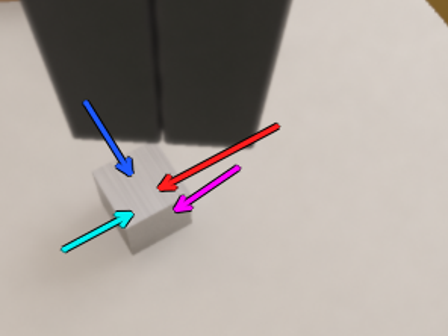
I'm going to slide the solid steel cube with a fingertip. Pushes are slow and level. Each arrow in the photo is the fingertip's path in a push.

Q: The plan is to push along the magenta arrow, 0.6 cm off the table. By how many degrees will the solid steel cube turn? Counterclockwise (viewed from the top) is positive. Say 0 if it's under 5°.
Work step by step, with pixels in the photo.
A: The push goes from [237, 168] to [176, 209].
In the photo, it goes mostly left.
The center of mass is at [143, 198]. Projected to the push's height, it's at [145, 206].
The push's line passes below the center of mass.
Pushing left, below the center of mass, turns it clockwise.
Answer: -35
